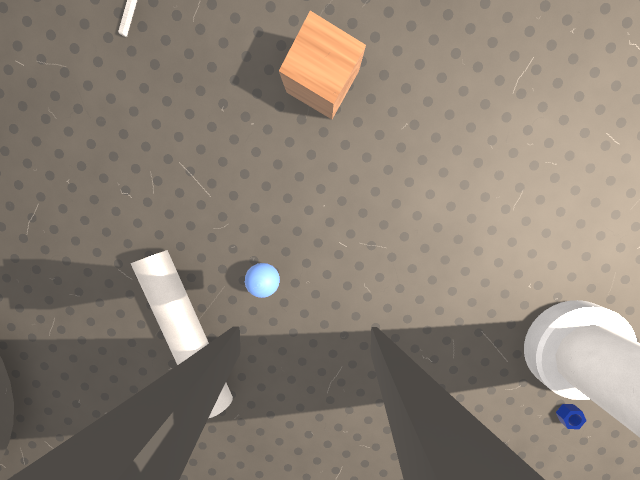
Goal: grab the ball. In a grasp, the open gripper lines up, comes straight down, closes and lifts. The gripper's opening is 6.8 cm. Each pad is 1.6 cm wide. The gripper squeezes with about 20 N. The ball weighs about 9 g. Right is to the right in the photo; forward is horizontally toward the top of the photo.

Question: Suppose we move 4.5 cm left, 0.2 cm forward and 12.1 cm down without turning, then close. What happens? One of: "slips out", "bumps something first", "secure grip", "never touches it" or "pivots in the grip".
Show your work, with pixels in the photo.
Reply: Open fingertips: (226, 275) and (301, 275)
Their height above the table: 0.9 cm
Way in: clear.
The fingers overlap it by 2.2 cm from their tips.
Width at the pads: 3.0 cm
Once gripped, the pads press on it head-on.
Weight: about 9 g
Center of mass: (262, 280), 0.3 cm horizontally from the middle of where it's gripped
The pads can hold that.
Answer: secure grip
